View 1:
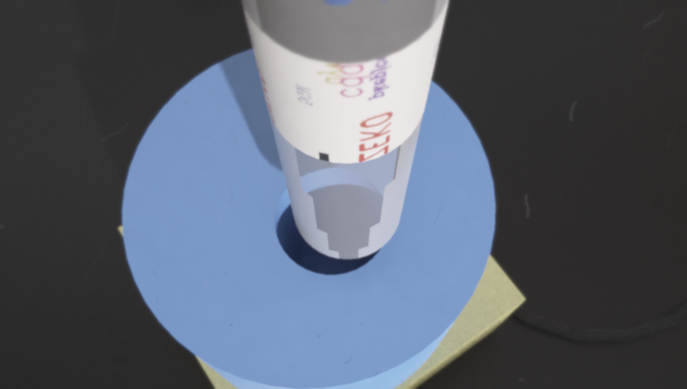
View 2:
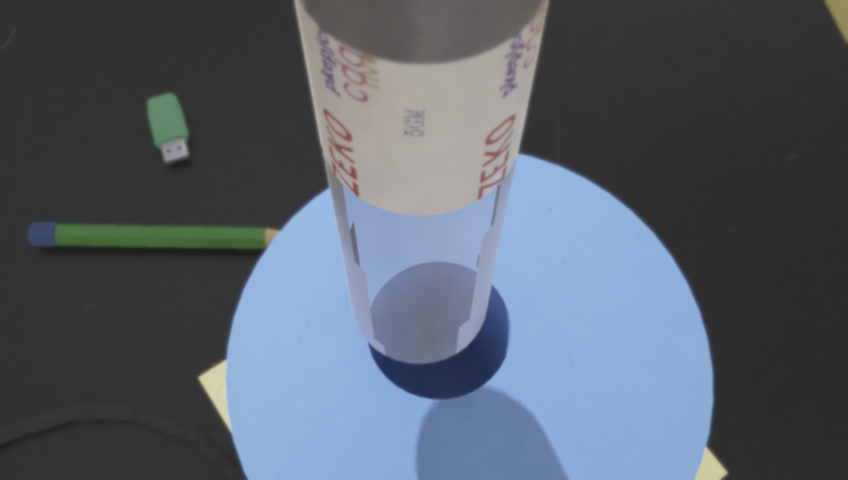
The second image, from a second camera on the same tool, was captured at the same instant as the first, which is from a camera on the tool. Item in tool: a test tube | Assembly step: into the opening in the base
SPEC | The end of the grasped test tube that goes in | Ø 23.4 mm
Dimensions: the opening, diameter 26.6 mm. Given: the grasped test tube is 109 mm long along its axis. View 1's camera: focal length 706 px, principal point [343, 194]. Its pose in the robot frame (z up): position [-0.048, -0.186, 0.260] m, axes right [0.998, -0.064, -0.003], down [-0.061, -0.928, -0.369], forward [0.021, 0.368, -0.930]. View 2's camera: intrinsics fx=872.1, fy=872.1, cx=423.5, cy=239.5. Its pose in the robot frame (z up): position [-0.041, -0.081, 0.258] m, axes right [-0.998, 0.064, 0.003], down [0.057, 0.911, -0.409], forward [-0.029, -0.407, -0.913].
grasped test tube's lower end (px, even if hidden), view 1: [347, 207]
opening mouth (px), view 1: [331, 219]
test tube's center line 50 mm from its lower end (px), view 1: [346, 101]
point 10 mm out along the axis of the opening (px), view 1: [330, 204]
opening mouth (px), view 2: [438, 328]
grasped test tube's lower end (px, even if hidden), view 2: [419, 300]
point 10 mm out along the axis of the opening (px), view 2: [439, 310]
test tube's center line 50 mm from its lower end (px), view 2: [420, 144]
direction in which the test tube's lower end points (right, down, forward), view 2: [-0.01, 0.44, 0.90]
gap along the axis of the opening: 11.3 mm
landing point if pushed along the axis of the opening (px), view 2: [419, 321]
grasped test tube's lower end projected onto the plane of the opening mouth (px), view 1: [347, 224]
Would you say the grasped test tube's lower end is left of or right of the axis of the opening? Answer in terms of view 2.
left
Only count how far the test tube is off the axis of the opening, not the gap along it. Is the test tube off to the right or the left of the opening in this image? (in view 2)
The left
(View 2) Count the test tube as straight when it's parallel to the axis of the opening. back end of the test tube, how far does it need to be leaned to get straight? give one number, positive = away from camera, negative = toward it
-2°
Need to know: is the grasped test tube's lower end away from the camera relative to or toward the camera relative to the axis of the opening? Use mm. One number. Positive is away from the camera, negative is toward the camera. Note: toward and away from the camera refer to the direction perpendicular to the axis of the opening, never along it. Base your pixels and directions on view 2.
+1.2
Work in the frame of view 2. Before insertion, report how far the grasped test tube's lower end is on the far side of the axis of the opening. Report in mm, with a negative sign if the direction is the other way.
+1.2
